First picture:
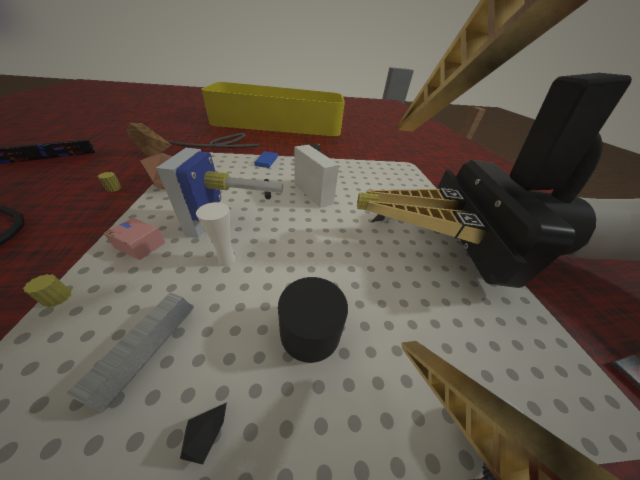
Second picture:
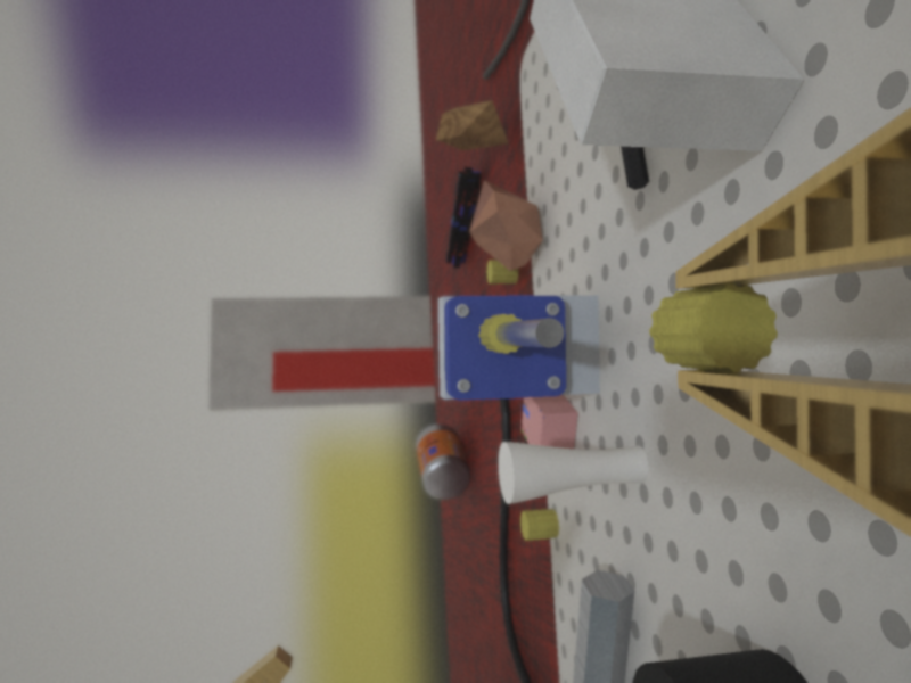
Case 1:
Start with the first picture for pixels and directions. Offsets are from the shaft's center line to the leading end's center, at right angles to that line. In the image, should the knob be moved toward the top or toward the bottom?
Top
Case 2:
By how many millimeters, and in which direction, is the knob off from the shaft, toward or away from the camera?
2 mm away from the camera
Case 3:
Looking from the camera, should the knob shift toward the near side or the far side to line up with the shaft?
Near side
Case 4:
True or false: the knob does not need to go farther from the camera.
True
